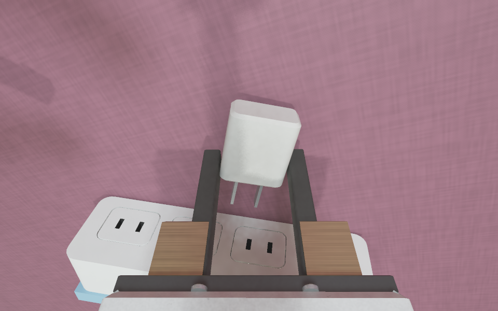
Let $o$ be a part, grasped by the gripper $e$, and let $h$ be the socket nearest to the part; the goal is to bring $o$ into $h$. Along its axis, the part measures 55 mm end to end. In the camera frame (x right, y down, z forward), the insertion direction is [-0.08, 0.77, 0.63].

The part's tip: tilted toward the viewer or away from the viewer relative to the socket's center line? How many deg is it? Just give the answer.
4.5° toward
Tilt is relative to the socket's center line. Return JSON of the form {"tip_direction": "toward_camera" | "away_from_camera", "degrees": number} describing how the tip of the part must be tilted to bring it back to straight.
{"tip_direction": "away_from_camera", "degrees": 4.5}
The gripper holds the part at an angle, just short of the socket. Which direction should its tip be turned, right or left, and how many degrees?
Right, 6.0 degrees
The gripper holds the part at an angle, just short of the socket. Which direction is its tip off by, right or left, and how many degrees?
Left, 6.0 degrees
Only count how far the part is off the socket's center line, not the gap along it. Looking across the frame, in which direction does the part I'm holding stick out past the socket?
To the left.
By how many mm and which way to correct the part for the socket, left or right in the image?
12 mm right
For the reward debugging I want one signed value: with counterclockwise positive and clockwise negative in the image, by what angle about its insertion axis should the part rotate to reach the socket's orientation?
-7.2°
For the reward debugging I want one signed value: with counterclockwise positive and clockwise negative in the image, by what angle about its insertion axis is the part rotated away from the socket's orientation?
7.2°
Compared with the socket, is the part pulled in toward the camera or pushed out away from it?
Pushed out
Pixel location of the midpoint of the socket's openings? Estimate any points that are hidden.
[259, 245]
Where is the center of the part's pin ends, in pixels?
[243, 202]
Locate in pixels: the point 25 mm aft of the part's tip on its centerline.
[252, 165]
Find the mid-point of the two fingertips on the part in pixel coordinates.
[253, 156]
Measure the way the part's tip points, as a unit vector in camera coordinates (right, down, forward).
[-0.19, 0.80, 0.57]
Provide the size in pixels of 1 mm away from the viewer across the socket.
1.4
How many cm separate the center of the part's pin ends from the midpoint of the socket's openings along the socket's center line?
3.4 cm
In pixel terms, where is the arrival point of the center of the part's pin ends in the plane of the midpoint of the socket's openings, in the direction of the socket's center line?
[239, 240]
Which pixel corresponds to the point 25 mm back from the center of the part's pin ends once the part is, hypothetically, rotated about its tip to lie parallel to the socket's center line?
[247, 166]
